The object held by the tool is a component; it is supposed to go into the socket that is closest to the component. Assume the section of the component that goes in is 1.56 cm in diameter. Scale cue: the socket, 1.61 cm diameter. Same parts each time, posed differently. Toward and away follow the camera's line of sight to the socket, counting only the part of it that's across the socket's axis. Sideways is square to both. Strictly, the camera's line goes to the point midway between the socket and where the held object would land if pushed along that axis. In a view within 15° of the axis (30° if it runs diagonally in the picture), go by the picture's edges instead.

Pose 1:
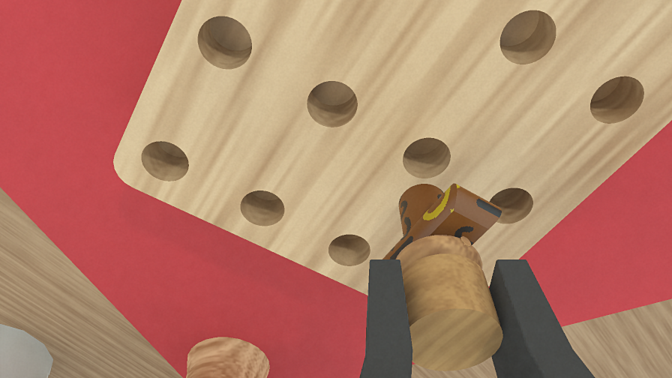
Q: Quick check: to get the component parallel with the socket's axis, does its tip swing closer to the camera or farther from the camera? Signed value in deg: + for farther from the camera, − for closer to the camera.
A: 2
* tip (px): (422,201)
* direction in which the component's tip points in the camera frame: [0.00, -0.60, 0.80]

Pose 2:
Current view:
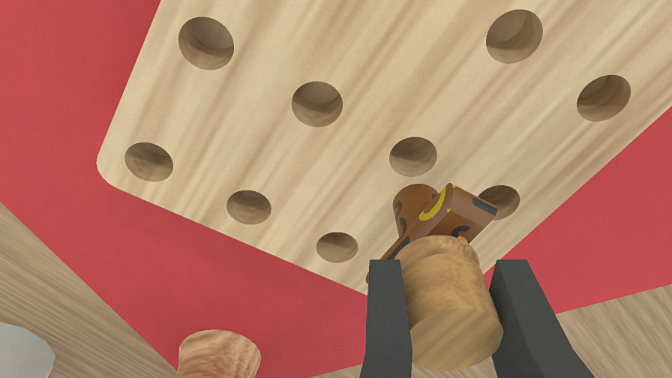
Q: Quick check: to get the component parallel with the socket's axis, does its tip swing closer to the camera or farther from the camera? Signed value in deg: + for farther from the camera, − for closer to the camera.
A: 1
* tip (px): (416,201)
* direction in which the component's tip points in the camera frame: [-0.04, -0.60, 0.80]

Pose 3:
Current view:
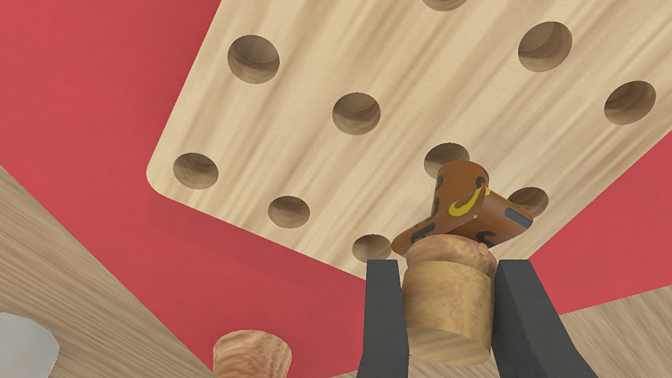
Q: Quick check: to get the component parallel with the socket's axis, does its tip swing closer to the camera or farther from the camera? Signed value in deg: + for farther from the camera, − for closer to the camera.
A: 12
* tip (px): (463,175)
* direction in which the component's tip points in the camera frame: [0.24, -0.80, 0.55]
